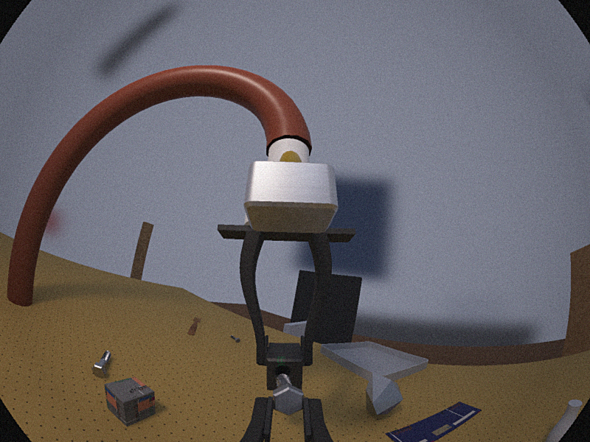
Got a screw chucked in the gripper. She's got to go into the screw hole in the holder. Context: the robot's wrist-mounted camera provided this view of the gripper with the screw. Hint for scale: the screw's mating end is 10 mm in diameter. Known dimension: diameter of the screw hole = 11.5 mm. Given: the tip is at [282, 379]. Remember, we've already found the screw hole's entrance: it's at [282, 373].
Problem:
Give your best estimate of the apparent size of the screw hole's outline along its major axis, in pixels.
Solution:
15 px
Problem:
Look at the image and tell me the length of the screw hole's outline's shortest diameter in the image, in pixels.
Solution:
12 px
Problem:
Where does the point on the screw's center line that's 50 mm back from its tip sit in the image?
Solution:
[288, 401]
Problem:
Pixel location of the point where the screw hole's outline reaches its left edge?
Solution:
[275, 372]
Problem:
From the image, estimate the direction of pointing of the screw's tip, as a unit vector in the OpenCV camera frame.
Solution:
[-0.11, 0.46, 0.88]
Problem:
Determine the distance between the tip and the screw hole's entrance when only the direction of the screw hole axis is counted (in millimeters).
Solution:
6.6 mm
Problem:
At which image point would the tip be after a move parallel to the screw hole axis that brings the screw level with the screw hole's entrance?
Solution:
[282, 375]
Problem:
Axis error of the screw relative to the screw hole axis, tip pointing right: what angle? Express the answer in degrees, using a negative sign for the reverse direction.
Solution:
-3
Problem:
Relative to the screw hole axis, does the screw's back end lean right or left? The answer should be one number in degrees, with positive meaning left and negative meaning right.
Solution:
-3
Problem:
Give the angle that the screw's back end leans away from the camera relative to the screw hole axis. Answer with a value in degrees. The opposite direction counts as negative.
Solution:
-16
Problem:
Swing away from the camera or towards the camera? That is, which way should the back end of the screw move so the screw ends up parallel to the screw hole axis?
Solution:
away
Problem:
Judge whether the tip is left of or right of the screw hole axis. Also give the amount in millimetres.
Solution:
left, 0.1 mm
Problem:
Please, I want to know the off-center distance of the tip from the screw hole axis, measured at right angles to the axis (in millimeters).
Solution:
2.3 mm
